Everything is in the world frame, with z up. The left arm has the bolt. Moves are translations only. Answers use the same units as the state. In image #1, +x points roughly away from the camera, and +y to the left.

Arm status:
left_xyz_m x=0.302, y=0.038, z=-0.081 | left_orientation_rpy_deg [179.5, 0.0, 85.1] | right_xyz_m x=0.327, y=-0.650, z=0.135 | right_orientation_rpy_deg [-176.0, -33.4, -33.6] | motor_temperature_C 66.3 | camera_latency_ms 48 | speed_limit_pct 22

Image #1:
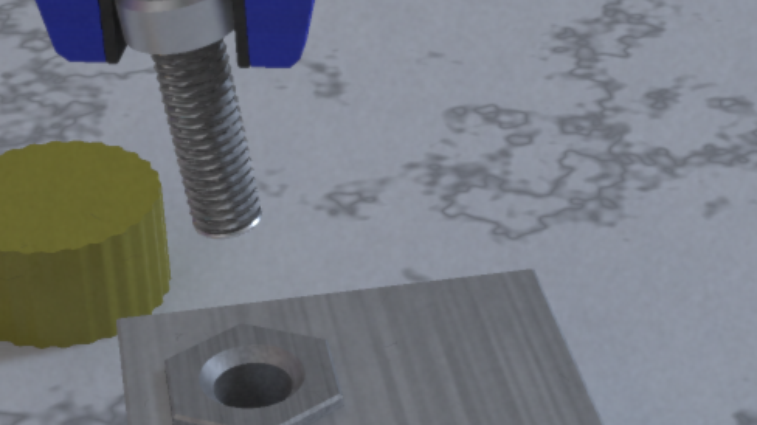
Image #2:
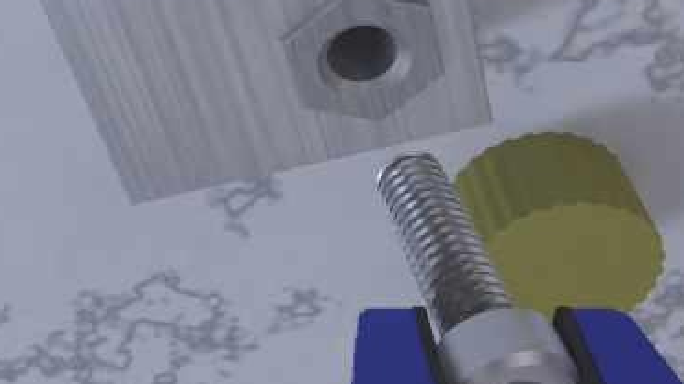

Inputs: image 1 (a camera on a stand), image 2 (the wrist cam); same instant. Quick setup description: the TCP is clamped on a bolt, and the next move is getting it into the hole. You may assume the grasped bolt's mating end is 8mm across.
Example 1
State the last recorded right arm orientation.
[-176.0, -33.4, -33.6]
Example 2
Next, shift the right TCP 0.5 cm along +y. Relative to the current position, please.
x=0.000, y=0.005, z=0.000
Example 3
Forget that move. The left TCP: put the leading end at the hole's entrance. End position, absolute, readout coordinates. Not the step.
x=0.302, y=0.037, z=-0.102
